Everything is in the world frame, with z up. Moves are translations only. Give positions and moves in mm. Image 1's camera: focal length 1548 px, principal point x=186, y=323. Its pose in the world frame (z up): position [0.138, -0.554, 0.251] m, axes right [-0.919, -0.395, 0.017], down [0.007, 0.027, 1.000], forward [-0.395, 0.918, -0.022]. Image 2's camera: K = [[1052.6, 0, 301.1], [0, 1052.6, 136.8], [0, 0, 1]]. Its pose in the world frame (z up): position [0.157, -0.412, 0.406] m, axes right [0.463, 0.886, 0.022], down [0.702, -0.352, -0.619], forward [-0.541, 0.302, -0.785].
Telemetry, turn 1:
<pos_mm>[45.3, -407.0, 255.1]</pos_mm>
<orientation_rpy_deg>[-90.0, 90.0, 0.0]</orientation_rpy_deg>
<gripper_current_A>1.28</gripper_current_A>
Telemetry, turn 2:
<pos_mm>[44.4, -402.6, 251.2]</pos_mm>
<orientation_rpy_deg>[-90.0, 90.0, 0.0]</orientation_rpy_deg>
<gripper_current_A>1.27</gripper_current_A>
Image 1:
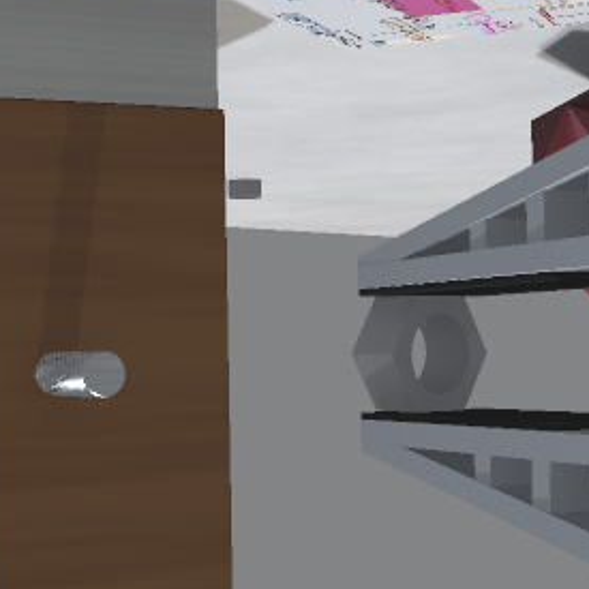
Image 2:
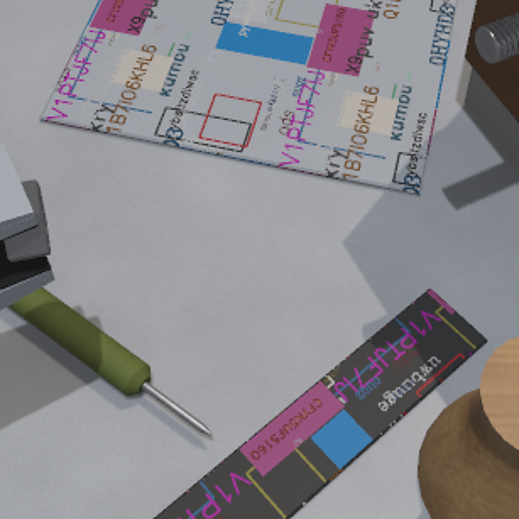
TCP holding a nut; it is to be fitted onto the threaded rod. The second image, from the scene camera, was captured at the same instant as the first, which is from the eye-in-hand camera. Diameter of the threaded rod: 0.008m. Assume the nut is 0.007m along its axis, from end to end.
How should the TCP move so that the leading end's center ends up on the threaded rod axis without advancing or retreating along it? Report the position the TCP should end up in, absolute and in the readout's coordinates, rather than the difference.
[46.5, -402.6, 253.9]
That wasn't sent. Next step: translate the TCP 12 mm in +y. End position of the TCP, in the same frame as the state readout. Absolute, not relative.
[44.4, -390.6, 251.2]
